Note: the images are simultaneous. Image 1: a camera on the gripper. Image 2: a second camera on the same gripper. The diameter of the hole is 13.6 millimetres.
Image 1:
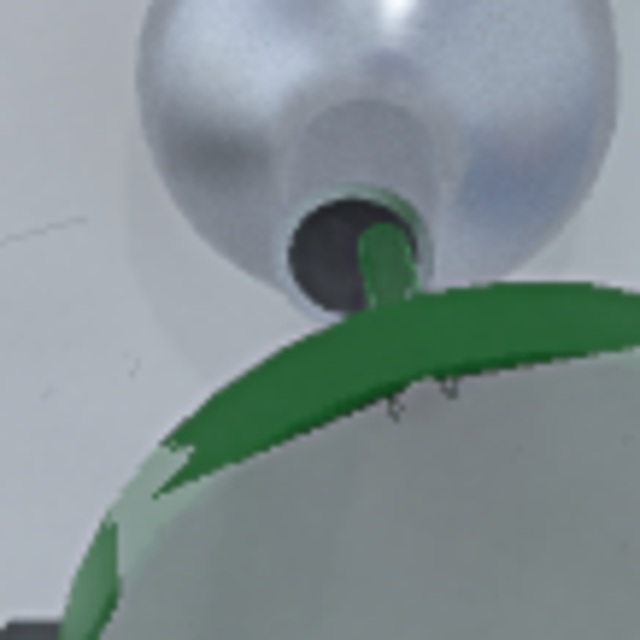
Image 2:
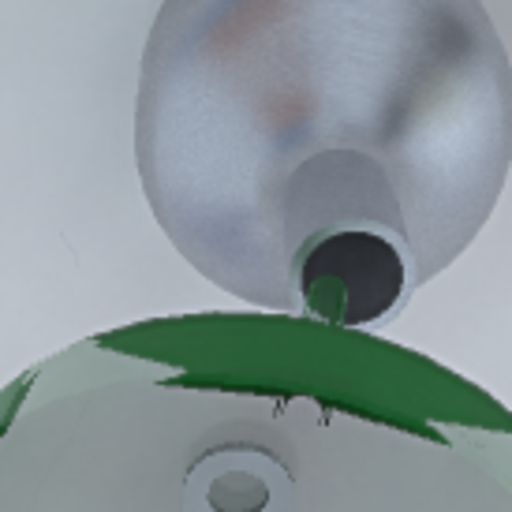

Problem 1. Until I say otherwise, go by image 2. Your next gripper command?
Tilt the held component's tail end 9° right and 3° to the far side, pivoting on its leading end. Shift the held component 3.4 mm right. Then push it straight in.
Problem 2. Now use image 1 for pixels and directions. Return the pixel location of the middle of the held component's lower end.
[382, 245]
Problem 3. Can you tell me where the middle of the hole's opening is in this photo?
[353, 257]
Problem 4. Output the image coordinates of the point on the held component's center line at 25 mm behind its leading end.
[414, 365]
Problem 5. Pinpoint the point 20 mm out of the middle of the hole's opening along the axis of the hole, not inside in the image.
[339, 350]
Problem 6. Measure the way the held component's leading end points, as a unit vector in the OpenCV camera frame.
[-0.19, -0.30, 0.94]
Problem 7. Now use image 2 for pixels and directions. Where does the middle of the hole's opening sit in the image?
[352, 279]
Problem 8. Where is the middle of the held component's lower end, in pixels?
[328, 292]
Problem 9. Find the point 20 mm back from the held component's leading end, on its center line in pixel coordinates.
[312, 365]
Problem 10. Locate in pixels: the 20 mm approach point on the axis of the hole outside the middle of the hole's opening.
[366, 355]
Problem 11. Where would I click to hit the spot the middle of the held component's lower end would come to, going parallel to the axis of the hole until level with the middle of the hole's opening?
[327, 290]
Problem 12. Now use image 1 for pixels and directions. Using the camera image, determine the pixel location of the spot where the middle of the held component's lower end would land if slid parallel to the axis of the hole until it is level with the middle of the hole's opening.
[382, 242]
